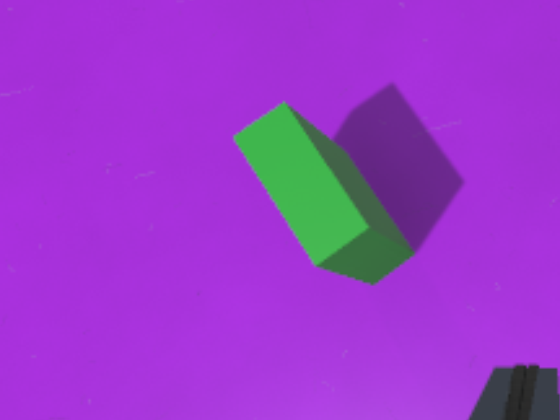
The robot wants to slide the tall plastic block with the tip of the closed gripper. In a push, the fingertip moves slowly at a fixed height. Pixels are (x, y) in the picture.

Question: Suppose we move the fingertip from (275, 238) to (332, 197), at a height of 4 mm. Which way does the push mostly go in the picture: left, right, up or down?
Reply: right

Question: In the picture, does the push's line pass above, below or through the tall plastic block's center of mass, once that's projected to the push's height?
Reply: Above it

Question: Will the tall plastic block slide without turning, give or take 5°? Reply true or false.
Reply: false
